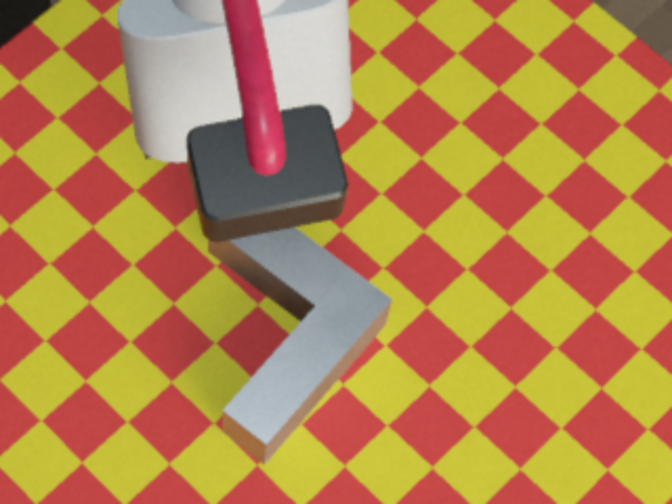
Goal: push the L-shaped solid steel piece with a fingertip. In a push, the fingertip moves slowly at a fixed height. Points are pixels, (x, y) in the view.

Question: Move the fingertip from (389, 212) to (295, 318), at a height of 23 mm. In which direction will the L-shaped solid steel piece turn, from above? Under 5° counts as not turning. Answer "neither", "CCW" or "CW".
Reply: neither
